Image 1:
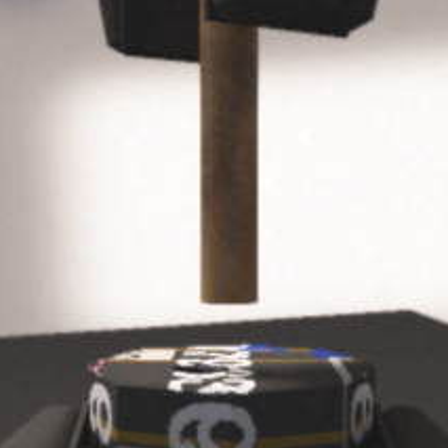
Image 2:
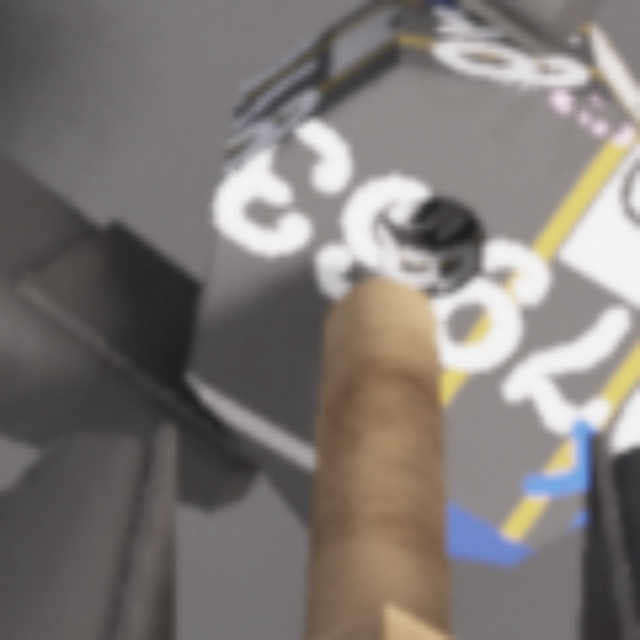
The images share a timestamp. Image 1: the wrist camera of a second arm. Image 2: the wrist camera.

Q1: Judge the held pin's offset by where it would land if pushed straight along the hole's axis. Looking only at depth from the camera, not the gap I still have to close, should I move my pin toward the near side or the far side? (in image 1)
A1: Toward the far side.
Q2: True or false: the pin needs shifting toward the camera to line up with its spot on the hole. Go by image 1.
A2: False
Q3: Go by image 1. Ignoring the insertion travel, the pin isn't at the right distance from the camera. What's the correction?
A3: Move it farther from the camera.
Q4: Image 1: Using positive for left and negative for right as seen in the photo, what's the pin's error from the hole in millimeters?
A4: -3.1 mm
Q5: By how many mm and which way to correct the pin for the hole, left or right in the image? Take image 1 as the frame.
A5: 3.1 mm left
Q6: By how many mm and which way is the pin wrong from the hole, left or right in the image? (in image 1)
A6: 3.1 mm right
